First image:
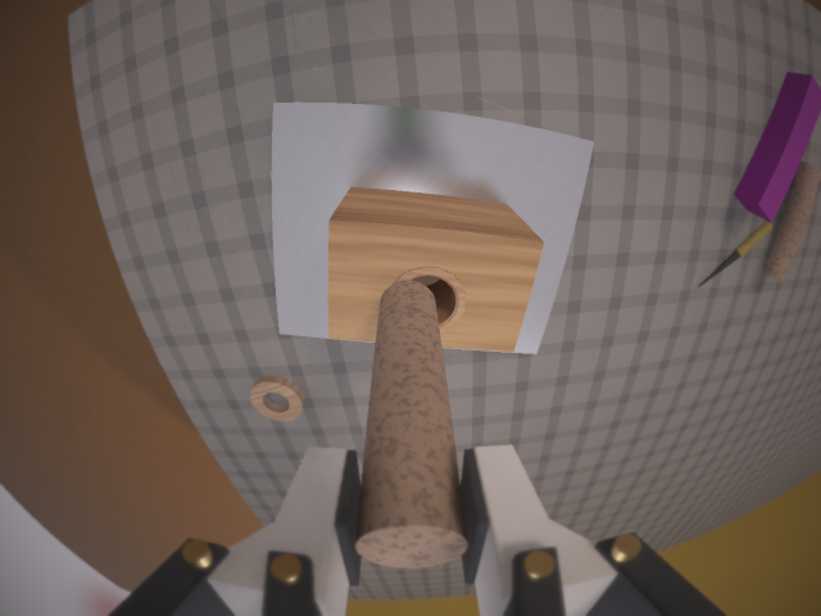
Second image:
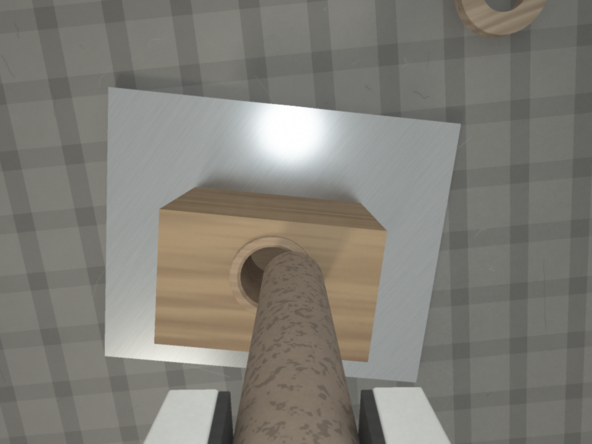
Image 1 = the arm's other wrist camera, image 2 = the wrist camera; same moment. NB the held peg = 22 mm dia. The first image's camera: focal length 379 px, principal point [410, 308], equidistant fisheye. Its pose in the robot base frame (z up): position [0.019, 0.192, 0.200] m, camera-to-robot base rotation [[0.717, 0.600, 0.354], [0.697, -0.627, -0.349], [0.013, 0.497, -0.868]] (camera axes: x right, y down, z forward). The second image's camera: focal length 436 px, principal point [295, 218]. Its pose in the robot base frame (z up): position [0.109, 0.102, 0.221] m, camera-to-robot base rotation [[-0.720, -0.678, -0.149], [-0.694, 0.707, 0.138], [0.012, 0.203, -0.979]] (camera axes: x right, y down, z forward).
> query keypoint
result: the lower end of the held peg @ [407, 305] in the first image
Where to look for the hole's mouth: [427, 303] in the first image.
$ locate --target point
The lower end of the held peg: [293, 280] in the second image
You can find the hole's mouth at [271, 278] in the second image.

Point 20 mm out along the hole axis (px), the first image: [430, 331]
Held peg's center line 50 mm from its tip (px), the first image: [409, 392]
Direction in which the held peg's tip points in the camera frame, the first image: [-0.01, -0.50, 0.87]
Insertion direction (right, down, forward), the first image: [-0.01, -0.50, 0.87]
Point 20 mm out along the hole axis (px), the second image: [269, 299]
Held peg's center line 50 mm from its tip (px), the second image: [294, 349]
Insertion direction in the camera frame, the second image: [-0.01, -0.20, 0.98]
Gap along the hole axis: 2 mm
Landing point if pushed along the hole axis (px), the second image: [293, 279]
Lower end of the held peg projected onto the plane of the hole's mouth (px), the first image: [407, 303]
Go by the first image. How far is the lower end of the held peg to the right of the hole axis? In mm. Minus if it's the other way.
-8
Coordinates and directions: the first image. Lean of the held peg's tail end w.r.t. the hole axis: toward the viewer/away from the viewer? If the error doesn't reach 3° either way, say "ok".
ok
